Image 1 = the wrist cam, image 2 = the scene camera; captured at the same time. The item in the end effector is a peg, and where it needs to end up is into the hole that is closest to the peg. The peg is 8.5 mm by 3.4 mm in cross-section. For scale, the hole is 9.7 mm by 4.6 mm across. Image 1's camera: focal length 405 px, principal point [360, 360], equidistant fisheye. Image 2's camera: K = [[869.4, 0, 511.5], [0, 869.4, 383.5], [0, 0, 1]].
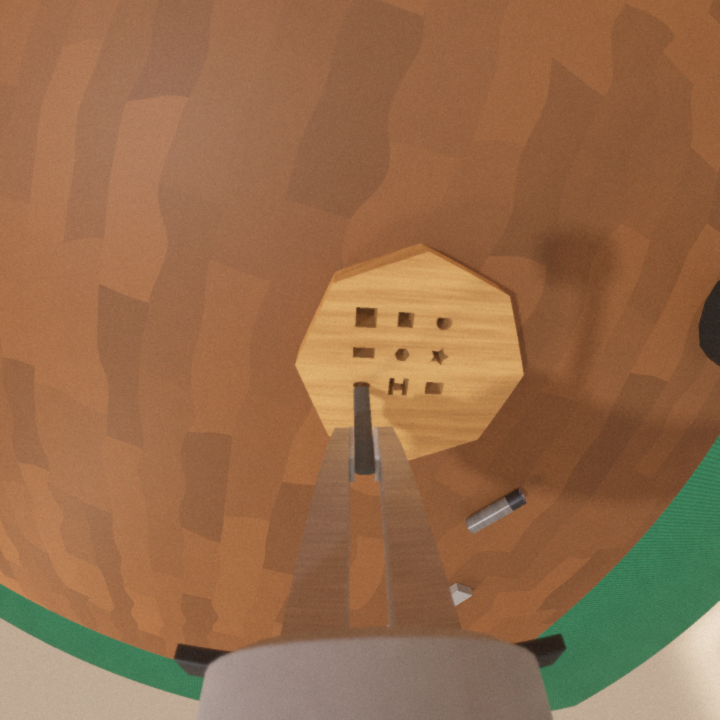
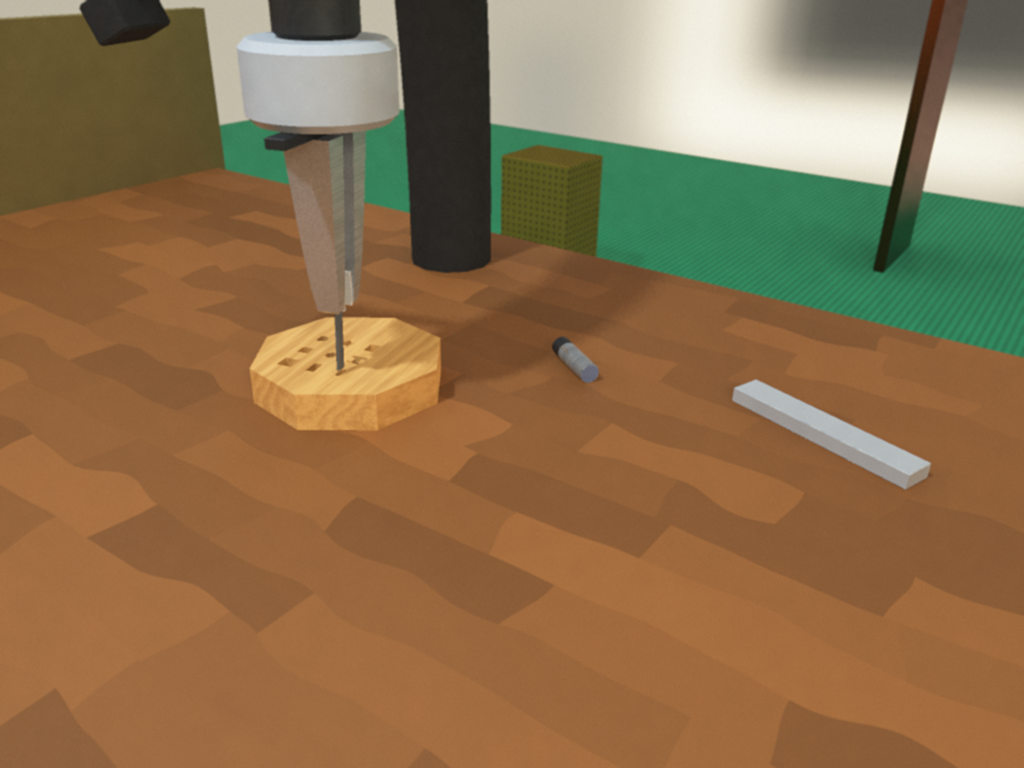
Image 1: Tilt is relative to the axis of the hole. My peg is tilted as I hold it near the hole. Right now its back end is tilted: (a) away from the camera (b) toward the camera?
a
